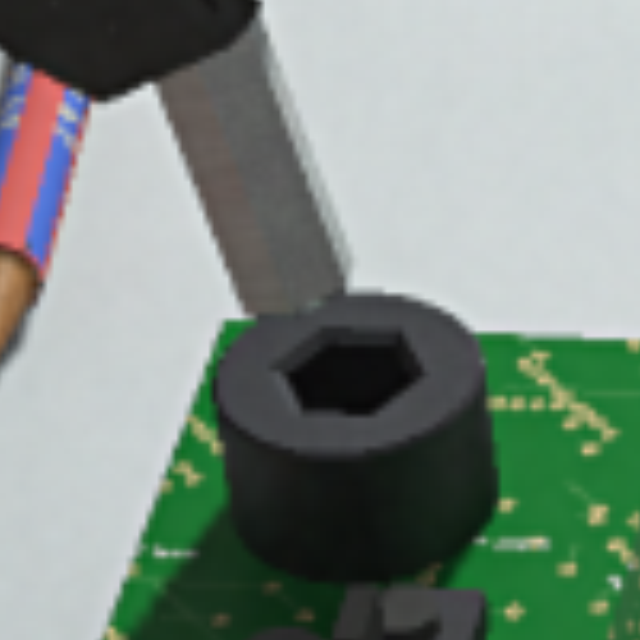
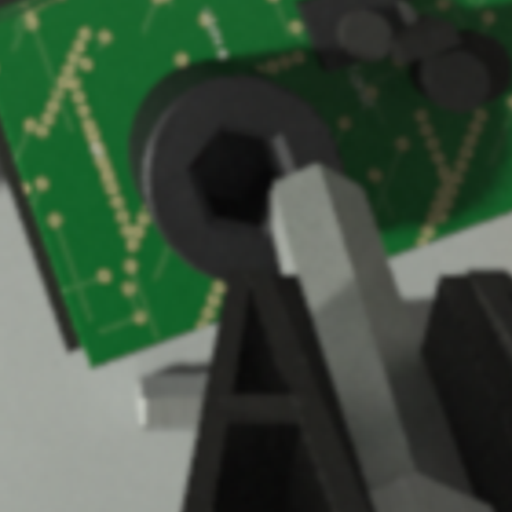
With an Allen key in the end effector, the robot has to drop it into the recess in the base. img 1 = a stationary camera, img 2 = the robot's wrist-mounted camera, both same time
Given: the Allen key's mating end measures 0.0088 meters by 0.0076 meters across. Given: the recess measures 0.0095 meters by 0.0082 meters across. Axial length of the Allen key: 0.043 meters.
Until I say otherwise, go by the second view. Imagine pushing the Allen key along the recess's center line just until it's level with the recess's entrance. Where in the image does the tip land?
(288, 179)
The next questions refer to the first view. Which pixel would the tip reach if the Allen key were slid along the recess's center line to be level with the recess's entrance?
(318, 404)
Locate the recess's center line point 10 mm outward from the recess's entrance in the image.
(331, 255)
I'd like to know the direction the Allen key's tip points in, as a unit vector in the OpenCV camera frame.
[0.30, 0.84, 0.46]
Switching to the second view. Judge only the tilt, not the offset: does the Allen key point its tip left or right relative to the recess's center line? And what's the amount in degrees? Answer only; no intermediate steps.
5.7° right
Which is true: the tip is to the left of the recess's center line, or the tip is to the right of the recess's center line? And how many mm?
4.2 mm right
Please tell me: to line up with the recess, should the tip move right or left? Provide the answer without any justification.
left
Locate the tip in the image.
(315, 204)
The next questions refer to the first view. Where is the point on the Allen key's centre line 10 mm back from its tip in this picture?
(251, 164)
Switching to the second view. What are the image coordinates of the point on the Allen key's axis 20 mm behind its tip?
(363, 366)
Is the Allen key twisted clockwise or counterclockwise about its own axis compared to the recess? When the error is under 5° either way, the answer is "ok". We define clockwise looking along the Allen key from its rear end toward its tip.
clockwise
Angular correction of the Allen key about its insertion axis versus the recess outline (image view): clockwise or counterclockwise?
counterclockwise
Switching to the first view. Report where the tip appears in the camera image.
(302, 295)
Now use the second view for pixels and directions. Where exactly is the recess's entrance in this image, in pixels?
(245, 180)
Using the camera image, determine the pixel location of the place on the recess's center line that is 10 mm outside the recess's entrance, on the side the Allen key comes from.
(270, 208)
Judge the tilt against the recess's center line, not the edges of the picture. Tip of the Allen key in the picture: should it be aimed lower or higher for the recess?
lower
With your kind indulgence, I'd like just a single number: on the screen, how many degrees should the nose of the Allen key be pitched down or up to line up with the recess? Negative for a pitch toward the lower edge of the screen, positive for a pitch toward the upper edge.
-19.8°
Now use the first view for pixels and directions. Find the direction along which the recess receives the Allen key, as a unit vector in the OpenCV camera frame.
[0.05, 0.72, 0.69]
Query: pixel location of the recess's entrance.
(347, 370)
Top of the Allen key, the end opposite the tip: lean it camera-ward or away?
Camera-ward
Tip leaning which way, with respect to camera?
Toward the camera.
